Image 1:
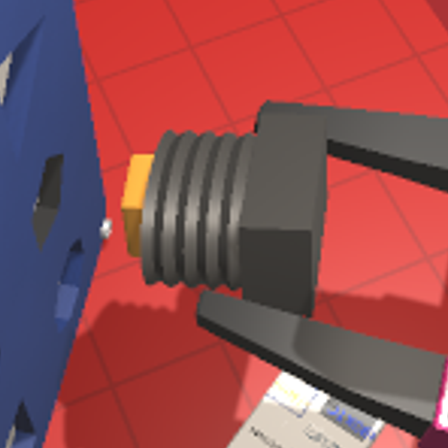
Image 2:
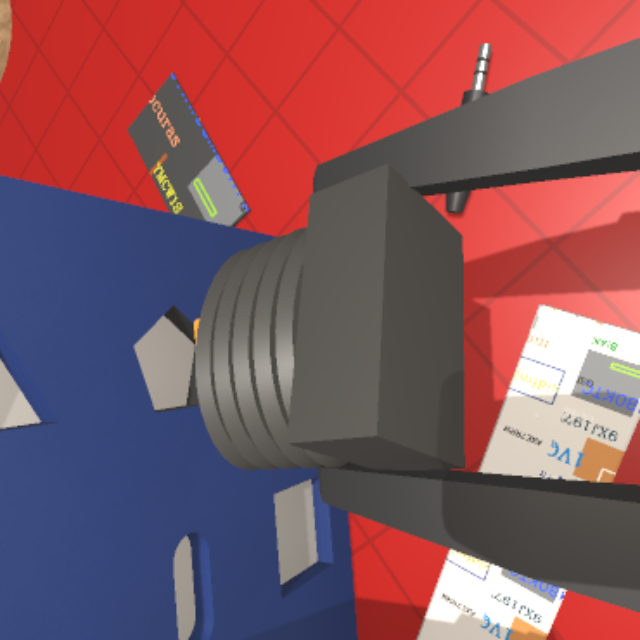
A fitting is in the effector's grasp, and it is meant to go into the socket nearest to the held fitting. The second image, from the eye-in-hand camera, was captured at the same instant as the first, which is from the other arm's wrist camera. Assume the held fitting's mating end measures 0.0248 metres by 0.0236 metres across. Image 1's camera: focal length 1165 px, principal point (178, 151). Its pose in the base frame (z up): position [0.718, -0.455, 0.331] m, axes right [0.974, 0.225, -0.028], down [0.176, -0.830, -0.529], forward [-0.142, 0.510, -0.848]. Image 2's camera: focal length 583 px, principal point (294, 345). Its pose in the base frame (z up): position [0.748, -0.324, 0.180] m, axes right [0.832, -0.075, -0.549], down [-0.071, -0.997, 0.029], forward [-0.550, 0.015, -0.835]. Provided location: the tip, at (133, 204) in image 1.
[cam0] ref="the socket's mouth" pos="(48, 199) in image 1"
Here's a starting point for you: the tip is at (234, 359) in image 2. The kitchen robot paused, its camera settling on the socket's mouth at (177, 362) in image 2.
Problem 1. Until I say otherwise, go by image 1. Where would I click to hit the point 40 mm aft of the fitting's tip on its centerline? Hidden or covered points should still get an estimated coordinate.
(298, 212)

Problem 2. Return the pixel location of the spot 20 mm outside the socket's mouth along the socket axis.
(126, 213)

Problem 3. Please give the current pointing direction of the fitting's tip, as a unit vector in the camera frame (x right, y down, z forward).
[-0.98, -0.04, 0.19]

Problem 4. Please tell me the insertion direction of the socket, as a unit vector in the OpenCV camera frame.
[-0.97, -0.18, 0.14]

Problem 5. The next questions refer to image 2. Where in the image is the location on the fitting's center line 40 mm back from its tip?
(399, 324)

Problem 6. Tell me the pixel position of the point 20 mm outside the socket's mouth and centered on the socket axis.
(243, 357)

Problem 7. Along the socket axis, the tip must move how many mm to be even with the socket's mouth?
22.4 mm

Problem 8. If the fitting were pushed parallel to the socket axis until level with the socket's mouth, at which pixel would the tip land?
(158, 364)

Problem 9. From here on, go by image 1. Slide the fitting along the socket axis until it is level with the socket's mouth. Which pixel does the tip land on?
(45, 187)

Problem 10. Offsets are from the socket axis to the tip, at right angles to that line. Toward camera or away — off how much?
5.5 mm toward the camera.

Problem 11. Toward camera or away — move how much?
5.5 mm away from the camera.

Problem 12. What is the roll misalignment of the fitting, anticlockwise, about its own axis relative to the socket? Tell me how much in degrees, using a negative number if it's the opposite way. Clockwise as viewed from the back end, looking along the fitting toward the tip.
-20.9

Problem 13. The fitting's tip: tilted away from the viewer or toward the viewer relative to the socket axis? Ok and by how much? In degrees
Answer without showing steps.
away, 3.6°
